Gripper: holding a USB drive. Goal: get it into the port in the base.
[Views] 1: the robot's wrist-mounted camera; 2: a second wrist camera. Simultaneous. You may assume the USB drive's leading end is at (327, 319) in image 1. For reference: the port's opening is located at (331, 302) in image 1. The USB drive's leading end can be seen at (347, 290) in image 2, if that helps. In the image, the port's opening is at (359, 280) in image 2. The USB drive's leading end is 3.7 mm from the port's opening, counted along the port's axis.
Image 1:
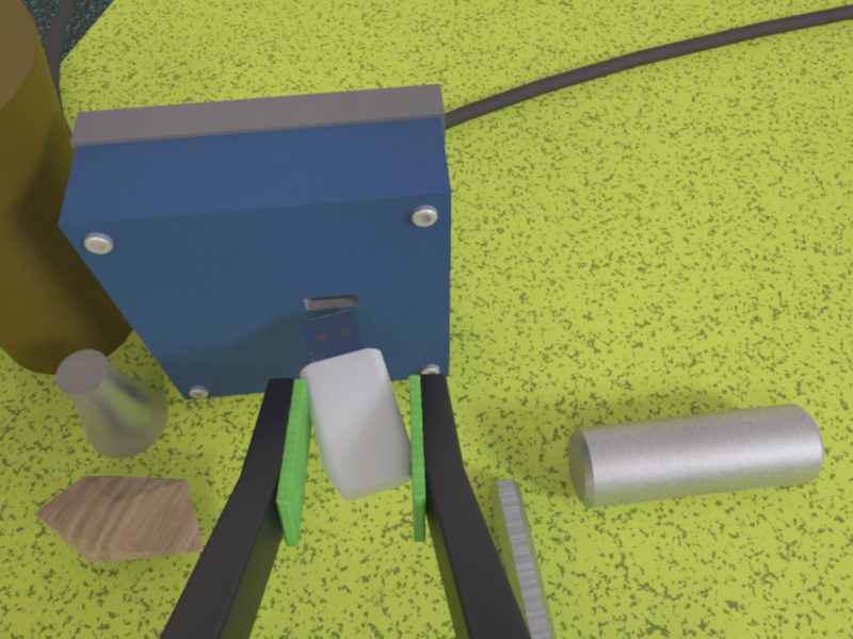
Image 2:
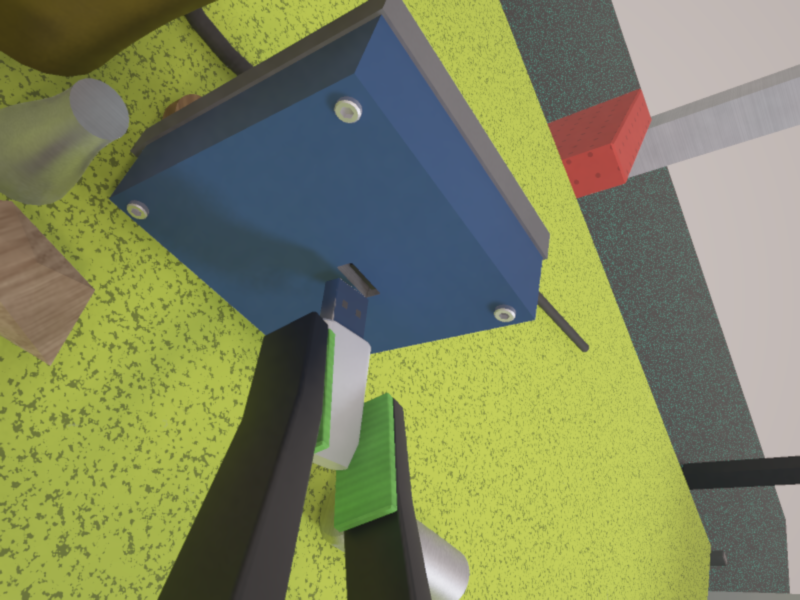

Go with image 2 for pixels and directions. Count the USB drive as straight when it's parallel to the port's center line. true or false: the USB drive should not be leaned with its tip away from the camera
false

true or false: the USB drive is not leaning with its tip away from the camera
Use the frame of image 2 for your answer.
true

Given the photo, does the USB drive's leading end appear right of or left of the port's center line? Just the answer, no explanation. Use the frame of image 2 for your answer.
left

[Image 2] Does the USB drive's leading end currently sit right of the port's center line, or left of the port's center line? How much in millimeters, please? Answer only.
2 mm left

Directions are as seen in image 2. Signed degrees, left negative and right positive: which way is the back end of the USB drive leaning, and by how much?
+9°

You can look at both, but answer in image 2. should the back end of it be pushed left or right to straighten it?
left
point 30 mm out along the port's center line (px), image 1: (334, 420)
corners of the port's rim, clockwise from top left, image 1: (303, 299), (357, 294), (359, 305), (307, 310)
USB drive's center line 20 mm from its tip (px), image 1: (349, 393)
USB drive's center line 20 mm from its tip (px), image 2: (336, 365)
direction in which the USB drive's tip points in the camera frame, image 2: [0.09, -0.88, 0.46]
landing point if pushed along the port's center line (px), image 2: (351, 278)
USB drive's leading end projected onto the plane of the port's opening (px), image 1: (327, 306)

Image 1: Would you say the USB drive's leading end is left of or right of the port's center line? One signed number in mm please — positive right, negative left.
-1

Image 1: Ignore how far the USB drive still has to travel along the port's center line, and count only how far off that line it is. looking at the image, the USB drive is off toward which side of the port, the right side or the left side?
the left side
